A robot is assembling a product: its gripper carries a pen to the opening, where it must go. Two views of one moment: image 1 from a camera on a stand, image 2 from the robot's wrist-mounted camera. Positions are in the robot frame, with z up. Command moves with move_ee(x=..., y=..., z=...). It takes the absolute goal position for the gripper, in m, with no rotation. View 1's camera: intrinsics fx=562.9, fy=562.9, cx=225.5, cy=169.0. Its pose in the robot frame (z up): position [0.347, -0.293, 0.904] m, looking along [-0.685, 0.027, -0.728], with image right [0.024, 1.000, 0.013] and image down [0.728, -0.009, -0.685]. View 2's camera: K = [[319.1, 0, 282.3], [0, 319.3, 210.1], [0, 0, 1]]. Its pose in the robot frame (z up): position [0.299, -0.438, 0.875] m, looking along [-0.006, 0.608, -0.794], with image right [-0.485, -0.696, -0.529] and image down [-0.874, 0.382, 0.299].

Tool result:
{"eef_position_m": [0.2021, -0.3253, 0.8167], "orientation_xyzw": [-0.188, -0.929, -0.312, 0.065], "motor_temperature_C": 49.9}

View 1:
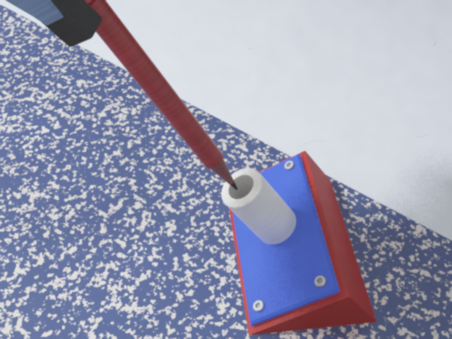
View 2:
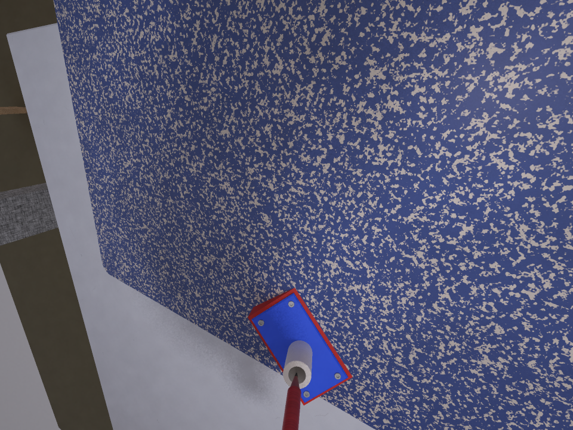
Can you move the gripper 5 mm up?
move_ee(x=0.2021, y=-0.3253, z=0.8217)
